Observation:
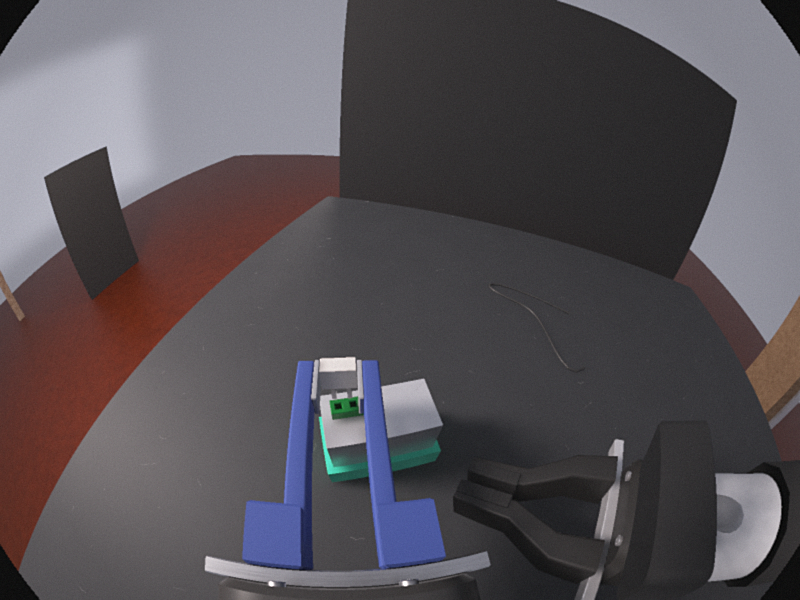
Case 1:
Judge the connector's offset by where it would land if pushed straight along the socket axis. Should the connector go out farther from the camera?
No
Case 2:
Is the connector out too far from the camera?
Yes
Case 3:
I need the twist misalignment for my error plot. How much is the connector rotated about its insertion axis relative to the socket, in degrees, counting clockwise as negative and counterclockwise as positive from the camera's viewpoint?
-8°
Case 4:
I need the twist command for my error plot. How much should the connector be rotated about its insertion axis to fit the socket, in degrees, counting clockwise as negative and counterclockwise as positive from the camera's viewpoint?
8°
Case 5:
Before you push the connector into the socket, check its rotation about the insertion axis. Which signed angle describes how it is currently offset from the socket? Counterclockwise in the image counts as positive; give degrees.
-8°
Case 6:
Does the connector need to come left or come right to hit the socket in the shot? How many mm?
Right, 1.3 mm
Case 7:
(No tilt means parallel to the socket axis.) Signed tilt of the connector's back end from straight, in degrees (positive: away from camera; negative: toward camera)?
+10°
